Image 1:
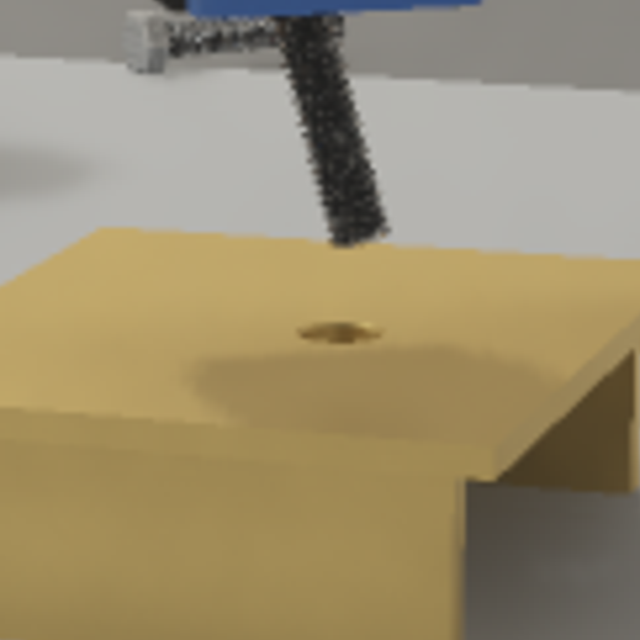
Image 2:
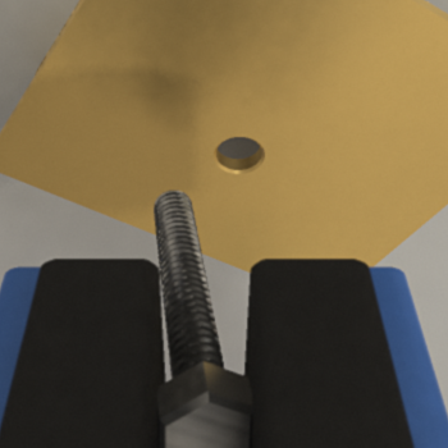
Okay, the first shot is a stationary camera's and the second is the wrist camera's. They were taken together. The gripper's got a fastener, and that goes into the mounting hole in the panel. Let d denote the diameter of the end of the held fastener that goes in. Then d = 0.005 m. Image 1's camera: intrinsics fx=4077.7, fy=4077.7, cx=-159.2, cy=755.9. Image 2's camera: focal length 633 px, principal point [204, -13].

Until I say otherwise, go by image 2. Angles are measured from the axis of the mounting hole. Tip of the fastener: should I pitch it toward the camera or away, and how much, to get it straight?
Toward, 14°

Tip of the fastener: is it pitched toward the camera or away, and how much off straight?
Away, 14°

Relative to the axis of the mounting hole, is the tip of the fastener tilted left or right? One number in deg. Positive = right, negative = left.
-8

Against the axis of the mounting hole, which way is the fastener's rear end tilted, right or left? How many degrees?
right, 8°

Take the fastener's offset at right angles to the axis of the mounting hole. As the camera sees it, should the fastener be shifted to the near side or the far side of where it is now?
the far side

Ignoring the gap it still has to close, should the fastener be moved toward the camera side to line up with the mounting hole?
No

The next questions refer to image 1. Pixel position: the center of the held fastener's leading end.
[361, 241]

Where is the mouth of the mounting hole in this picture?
[341, 332]

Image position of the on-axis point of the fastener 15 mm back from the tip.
[310, 51]

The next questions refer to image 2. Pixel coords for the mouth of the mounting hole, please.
[239, 155]

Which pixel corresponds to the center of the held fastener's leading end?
[172, 205]

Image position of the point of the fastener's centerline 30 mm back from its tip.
[206, 429]

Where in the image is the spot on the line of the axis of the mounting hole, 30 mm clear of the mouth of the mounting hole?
[253, 378]

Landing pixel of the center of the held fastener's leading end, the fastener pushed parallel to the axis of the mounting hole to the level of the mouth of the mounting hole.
[175, 151]

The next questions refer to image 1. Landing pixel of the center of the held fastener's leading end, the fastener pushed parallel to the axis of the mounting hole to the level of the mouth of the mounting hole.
[360, 359]

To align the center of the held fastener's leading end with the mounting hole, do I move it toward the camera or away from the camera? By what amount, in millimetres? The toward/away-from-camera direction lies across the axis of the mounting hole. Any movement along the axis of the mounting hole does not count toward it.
away, 8.8 mm

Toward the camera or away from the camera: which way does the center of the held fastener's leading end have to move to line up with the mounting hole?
away
